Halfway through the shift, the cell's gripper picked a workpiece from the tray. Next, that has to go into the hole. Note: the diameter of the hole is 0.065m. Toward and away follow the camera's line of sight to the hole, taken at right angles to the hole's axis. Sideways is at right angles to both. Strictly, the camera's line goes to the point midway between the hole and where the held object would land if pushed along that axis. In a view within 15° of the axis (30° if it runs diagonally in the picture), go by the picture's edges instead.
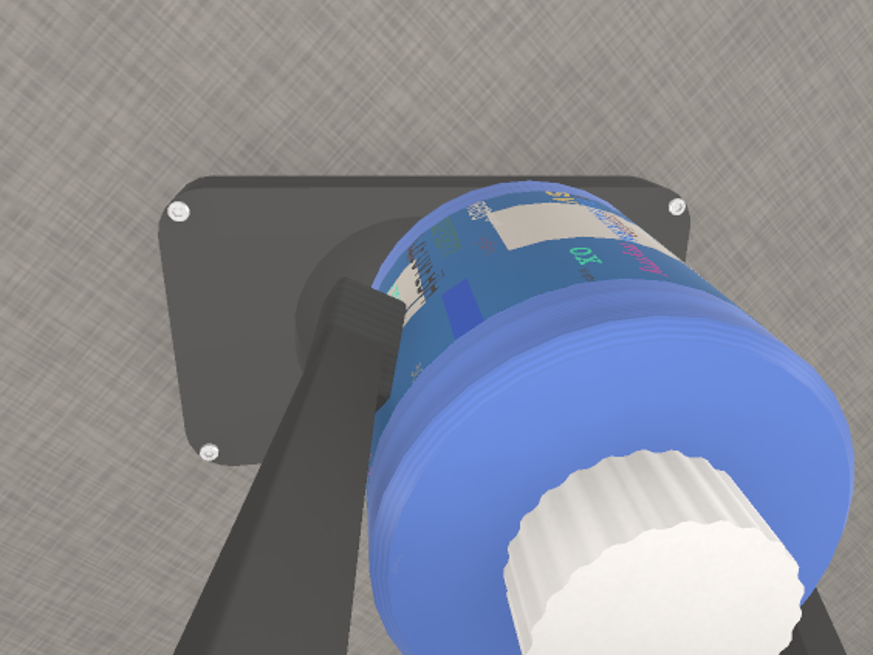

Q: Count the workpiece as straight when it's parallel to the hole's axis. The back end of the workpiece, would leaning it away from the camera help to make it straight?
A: No

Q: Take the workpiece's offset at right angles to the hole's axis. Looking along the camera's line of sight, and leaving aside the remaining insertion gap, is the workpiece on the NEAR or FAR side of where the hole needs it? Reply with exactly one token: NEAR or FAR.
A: NEAR

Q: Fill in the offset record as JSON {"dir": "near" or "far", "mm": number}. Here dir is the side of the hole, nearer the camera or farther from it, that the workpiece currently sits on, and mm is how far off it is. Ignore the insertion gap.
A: {"dir": "near", "mm": 12.7}

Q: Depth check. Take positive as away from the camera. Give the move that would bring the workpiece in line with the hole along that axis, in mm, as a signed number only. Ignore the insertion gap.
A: +12.7

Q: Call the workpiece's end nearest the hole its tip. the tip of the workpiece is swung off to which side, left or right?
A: right

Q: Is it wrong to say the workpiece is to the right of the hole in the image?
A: No
